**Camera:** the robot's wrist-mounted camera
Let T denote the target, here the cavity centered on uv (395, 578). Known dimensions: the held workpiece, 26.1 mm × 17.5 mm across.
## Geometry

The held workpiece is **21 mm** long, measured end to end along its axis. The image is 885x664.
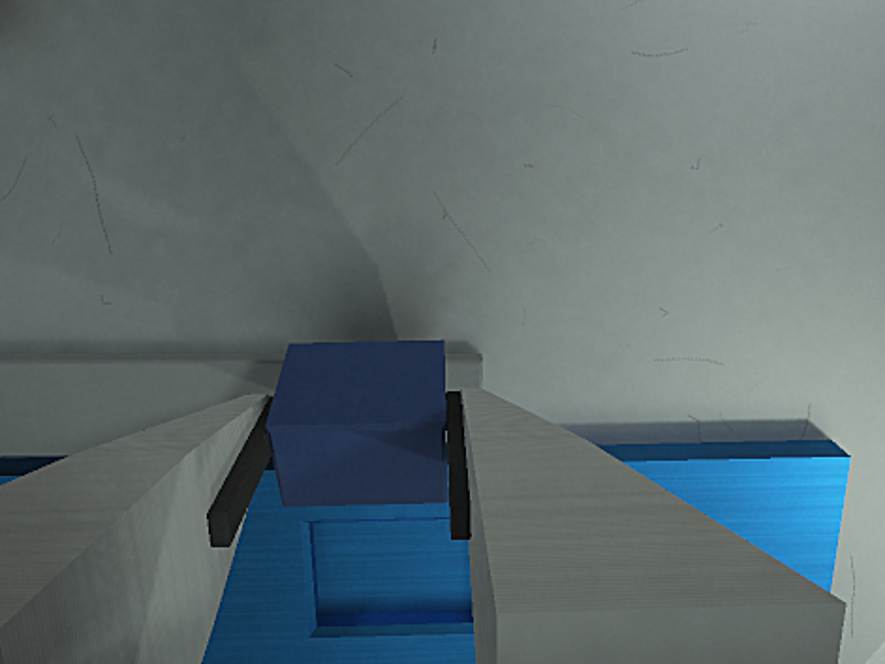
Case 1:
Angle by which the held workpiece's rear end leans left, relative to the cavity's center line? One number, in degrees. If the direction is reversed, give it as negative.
-2
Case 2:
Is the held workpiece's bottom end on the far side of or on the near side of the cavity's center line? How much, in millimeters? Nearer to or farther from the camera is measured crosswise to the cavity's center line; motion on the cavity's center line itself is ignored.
Near side, 43.4 mm
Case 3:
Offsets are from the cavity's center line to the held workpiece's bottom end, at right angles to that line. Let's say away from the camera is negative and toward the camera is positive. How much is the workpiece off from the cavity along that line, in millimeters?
+43.4 mm
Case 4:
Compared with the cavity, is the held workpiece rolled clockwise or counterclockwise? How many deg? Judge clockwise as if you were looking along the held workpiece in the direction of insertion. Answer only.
0 degrees
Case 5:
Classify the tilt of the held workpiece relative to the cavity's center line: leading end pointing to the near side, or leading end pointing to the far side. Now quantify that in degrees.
Near side, 17 degrees
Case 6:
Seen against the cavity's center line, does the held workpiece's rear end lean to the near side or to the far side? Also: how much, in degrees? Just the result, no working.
Far side, 17 degrees
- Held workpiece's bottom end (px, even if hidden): [371, 378]
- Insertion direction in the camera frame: [-0.02, -0.25, 0.97]
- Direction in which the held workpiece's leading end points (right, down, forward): [-0.02, -0.53, 0.85]
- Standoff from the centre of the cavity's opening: 3.9 mm
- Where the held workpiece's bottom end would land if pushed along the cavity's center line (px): [372, 369]
